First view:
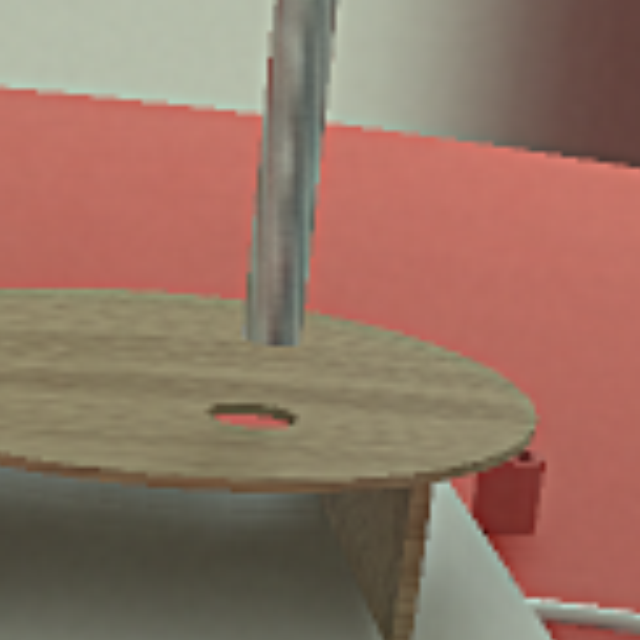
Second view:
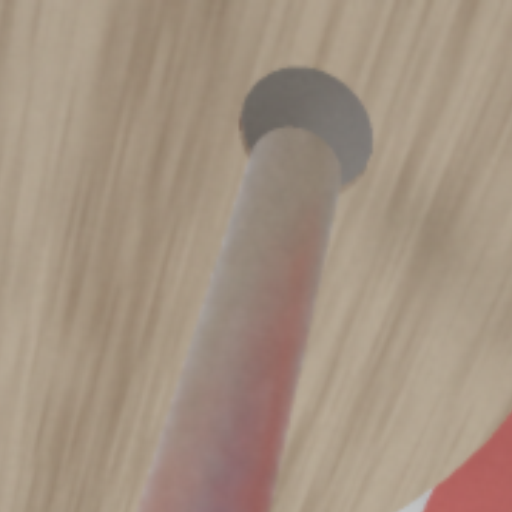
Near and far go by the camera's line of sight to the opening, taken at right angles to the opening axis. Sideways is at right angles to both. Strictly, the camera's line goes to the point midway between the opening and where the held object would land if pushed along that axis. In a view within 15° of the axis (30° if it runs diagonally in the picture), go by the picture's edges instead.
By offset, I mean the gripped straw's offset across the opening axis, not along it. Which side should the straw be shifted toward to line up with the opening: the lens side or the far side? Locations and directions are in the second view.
the far side

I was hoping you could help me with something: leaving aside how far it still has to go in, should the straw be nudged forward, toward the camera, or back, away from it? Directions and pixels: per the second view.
back
